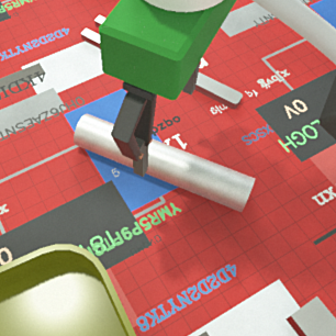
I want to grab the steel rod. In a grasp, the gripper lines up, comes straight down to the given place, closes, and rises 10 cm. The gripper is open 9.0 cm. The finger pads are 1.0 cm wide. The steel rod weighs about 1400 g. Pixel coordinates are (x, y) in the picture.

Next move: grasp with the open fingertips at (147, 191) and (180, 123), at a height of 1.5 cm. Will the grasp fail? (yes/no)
no
